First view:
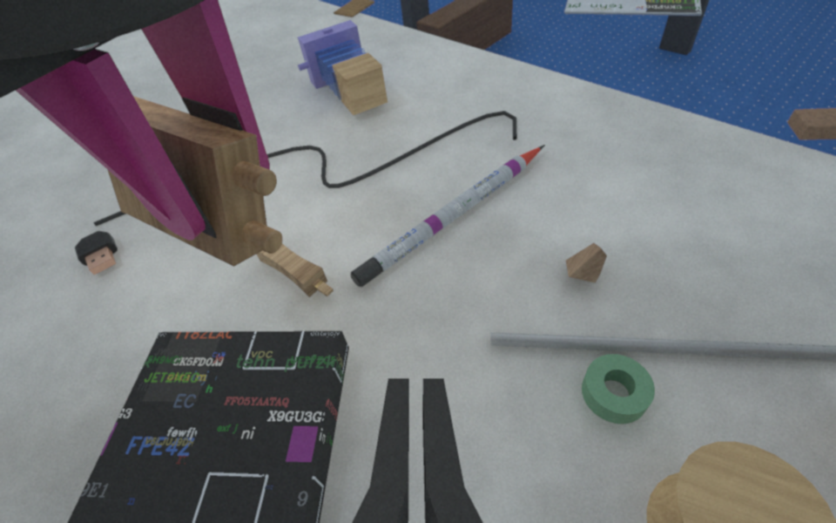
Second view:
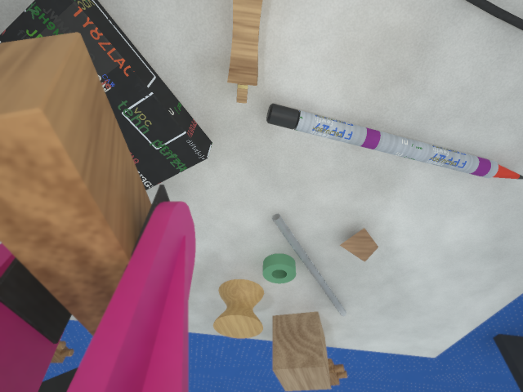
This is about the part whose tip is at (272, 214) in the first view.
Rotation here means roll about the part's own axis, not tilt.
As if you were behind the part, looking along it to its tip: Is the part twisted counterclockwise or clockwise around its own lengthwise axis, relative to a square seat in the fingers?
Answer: Counterclockwise
